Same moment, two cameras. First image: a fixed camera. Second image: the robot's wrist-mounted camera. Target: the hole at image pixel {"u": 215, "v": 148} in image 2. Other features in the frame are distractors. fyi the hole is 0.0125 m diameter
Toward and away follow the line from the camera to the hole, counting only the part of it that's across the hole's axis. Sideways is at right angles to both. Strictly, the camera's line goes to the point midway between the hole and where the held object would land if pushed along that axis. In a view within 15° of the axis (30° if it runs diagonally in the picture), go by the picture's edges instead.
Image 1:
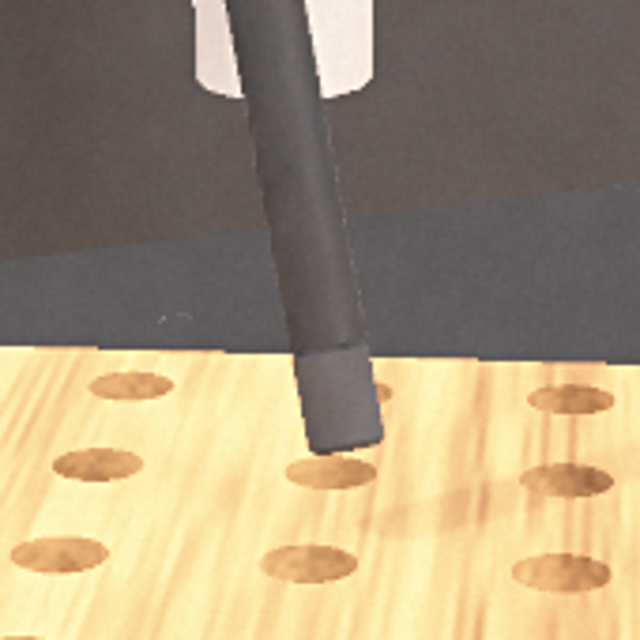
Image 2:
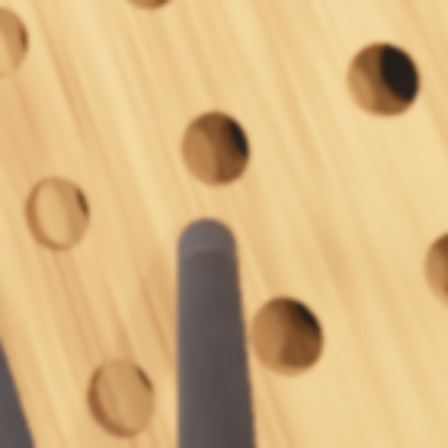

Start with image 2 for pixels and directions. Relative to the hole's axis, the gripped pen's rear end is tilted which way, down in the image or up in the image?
Down
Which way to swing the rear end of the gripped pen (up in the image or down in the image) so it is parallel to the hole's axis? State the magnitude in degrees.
Up, 19°
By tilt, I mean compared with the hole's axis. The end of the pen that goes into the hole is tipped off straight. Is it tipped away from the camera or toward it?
away
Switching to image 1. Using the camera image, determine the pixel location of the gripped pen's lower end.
(348, 450)
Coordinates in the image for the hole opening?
(308, 563)
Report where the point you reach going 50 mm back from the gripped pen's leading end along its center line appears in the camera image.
(275, 57)
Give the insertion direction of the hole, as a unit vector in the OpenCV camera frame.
[0.01, 0.90, 0.43]
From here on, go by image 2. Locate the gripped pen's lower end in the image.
(206, 245)
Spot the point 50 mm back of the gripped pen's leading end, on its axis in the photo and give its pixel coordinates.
(214, 401)
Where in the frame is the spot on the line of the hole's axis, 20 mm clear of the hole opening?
(178, 165)
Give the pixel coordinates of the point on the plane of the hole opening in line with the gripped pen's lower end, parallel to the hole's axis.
(225, 233)
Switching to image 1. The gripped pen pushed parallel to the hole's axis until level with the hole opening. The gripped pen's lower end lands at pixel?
(347, 524)
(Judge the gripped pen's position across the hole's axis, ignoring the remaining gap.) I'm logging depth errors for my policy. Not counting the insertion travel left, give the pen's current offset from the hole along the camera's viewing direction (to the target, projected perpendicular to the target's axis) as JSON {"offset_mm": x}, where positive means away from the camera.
{"offset_mm": 12.9}
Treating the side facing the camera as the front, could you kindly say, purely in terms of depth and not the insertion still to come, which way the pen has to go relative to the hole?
Toward the front
